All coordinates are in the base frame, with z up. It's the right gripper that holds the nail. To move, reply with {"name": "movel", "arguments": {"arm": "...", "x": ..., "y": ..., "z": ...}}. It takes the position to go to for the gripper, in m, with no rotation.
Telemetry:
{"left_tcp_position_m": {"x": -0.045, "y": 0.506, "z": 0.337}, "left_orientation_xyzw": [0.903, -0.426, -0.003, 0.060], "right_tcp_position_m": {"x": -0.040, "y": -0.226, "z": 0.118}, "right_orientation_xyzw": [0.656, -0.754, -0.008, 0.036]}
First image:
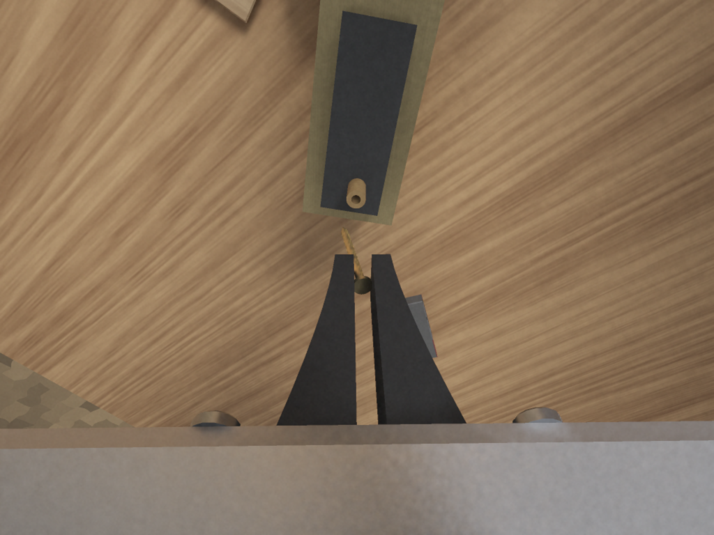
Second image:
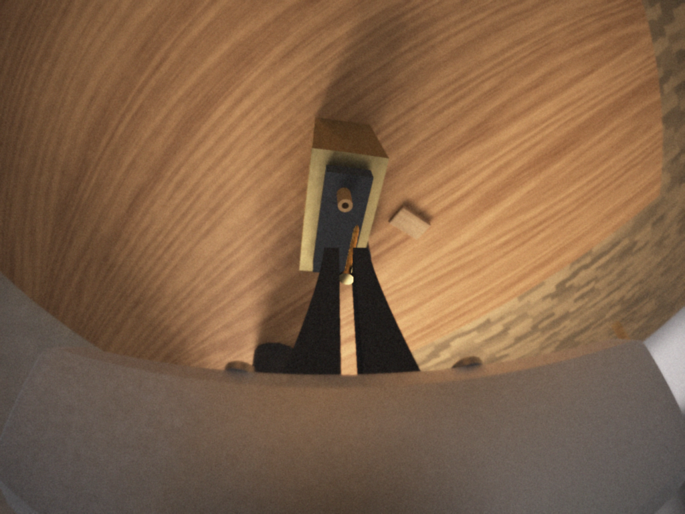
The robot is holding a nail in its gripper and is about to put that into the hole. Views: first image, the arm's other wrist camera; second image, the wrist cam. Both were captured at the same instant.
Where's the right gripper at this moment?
{"x": -0.040, "y": -0.226, "z": 0.118}
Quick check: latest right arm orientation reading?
[0.656, -0.754, -0.008, 0.036]
